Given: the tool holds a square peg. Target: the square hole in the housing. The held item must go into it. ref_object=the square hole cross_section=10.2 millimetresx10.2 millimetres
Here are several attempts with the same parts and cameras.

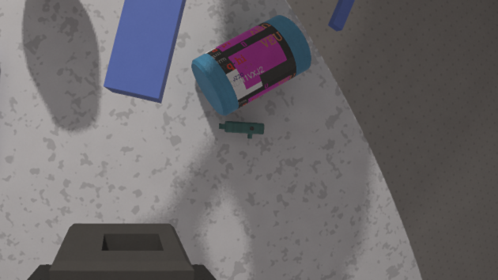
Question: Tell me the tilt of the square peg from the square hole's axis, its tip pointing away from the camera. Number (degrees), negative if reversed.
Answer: -1

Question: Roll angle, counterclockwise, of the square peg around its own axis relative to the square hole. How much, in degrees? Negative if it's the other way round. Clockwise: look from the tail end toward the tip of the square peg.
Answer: -9

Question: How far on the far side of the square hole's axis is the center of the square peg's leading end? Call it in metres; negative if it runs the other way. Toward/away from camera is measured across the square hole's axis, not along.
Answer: +0.0037

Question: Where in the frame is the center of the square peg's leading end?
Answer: (133, 95)

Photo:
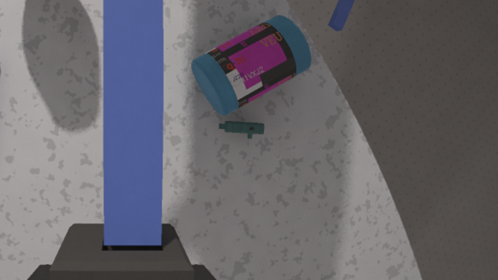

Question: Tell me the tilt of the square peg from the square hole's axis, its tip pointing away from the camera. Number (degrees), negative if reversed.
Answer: 0

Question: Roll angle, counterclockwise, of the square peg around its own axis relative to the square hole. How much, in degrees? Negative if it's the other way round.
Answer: 0

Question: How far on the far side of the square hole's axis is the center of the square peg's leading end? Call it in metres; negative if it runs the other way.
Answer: 0.0000

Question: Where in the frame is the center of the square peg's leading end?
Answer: (131, 237)

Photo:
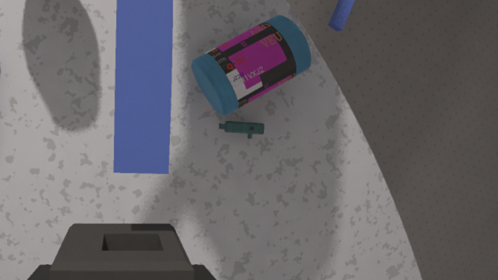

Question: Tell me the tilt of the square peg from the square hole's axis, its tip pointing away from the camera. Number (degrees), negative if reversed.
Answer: +2

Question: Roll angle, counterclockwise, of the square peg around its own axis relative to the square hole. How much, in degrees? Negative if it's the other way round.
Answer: 0

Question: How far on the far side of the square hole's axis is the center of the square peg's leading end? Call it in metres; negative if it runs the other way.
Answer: +0.0049

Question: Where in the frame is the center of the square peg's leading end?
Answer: (139, 169)

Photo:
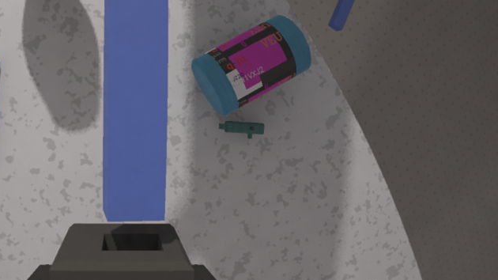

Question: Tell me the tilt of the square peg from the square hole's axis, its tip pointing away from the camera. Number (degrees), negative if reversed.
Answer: 0

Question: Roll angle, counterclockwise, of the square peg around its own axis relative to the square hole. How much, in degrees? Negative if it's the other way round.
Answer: +7

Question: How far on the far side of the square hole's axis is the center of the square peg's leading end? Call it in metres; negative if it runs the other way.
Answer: 0.0000

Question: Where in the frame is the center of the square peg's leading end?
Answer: (132, 214)
